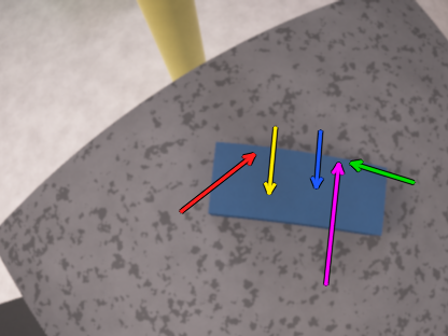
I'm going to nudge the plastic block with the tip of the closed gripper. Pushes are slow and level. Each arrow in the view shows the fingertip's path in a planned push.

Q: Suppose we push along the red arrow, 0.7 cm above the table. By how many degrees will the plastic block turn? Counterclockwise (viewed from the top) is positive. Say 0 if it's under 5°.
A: -19
